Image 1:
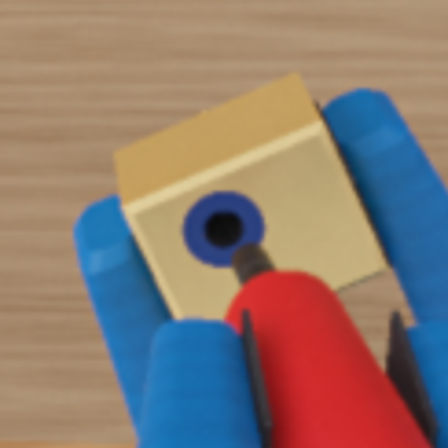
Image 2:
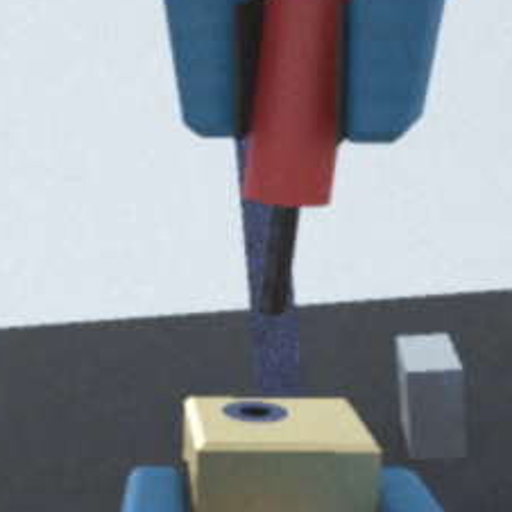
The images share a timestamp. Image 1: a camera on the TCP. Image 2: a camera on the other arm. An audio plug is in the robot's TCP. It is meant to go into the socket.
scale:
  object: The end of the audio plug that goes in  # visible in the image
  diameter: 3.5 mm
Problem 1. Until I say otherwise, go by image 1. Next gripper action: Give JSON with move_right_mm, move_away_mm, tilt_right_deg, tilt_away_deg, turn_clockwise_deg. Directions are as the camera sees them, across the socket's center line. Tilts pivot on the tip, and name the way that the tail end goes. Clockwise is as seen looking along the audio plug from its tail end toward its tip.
{"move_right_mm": -1.4, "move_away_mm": 1.6, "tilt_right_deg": -4, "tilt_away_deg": -2, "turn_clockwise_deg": 0}
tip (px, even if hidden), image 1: (248, 259)
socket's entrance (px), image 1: (223, 229)
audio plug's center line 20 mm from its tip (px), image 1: (300, 358)
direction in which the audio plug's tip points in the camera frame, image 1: [-0.06, -0.29, 0.95]
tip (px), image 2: (271, 313)
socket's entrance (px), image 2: (255, 411)
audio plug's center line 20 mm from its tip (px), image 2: (293, 146)
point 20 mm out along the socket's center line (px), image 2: (262, 250)
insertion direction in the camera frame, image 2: [0.00, 0.96, 0.26]
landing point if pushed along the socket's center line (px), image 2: (266, 407)
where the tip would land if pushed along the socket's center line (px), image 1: (233, 209)
